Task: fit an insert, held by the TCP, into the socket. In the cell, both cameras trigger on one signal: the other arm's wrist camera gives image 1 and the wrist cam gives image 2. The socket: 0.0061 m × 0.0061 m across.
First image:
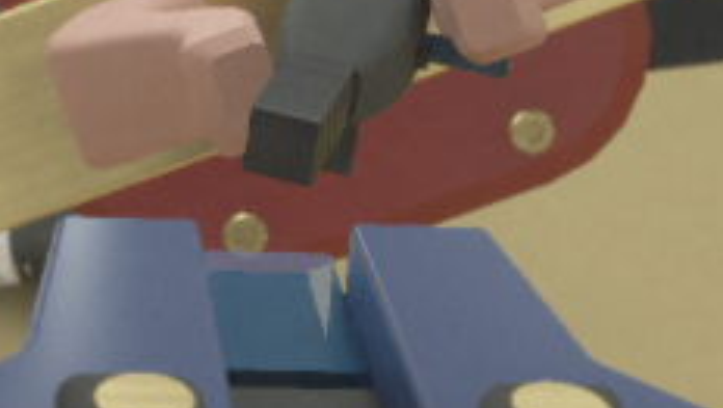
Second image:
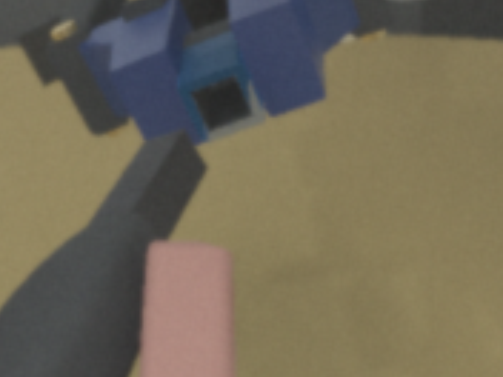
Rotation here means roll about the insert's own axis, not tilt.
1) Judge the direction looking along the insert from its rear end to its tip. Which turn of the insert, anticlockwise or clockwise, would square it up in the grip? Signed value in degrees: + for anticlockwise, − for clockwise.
-30

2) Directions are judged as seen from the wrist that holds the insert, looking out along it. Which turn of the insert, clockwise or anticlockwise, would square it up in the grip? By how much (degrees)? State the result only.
30 degrees clockwise
